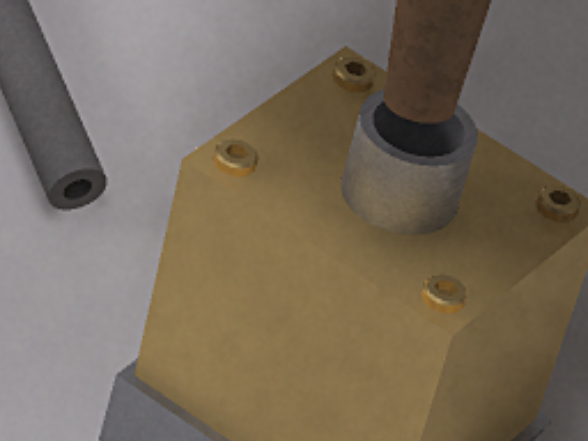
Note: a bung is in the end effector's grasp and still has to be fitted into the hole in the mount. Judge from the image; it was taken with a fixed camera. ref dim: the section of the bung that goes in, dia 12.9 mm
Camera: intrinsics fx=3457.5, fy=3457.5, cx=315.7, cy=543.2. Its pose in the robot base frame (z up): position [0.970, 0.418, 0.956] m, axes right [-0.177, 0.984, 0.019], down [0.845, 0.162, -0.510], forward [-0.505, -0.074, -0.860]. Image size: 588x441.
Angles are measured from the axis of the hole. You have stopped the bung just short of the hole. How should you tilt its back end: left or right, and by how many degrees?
Right, 2°
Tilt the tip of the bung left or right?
Left
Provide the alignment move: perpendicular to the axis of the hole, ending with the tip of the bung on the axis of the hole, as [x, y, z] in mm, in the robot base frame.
[-3.4, 0.9, -1.0]
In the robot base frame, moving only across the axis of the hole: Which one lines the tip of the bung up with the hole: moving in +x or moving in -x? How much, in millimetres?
-x, 3.4 mm
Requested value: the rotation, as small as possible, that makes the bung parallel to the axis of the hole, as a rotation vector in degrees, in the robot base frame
[-2, 6, -1]
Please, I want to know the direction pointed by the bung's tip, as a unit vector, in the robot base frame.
[0.36, -0.10, -0.93]
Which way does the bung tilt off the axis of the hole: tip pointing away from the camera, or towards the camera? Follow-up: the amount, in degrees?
Towards, 6°
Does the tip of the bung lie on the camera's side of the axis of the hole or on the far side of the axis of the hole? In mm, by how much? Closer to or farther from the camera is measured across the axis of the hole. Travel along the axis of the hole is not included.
Camera's side, 3.6 mm
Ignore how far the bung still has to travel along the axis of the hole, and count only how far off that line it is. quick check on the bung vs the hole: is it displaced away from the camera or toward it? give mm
toward the camera, 3.6 mm
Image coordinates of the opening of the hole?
[418, 125]
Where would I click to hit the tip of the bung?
[419, 102]
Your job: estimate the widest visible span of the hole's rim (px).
94 px
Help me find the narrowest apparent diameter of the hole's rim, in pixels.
58 px
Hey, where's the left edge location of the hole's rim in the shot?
[373, 113]
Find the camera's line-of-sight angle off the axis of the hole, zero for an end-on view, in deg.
52°
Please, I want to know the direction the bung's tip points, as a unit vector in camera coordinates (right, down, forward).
[-0.18, 0.76, 0.62]
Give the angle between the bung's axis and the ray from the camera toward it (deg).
59°
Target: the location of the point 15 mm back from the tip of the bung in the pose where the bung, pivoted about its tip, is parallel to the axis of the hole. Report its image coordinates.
[442, 19]
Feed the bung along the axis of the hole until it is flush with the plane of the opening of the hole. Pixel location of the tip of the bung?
[409, 139]
